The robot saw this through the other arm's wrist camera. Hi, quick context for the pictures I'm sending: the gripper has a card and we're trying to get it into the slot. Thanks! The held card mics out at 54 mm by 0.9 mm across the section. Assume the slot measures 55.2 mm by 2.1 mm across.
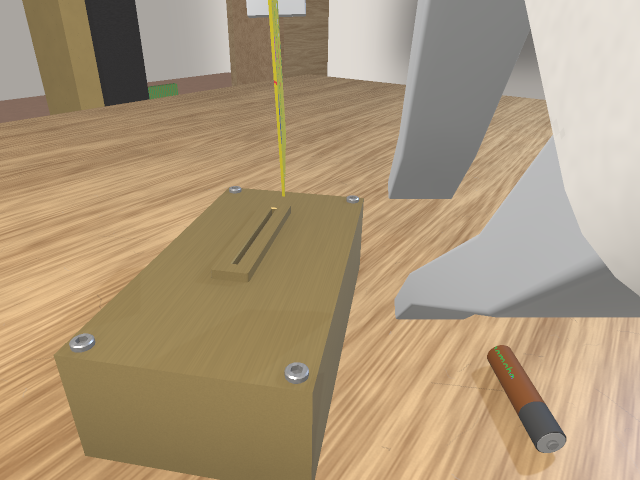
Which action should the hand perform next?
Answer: Swing the card's upper end 3 degrees to the right and 9 degrees further from the camera, pivoting on its lower end. Roll it 13 degrees clockwise, as seen from its upper end. Shift the card 12.3 mm to the left and 3.3 mm further from the camera. Then push it straight in.
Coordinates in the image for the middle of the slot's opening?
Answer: (256, 232)
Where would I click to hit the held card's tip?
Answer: (284, 161)
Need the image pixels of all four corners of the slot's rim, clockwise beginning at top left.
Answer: (271, 208), (275, 208), (237, 263), (232, 262)
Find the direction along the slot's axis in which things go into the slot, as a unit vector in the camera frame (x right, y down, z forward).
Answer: [-0.02, 0.89, 0.45]
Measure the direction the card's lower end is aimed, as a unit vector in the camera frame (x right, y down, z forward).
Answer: [0.01, 0.80, 0.59]
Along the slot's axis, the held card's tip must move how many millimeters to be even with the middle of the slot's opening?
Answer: 31.9 mm
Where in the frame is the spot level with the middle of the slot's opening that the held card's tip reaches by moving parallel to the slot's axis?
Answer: (285, 234)
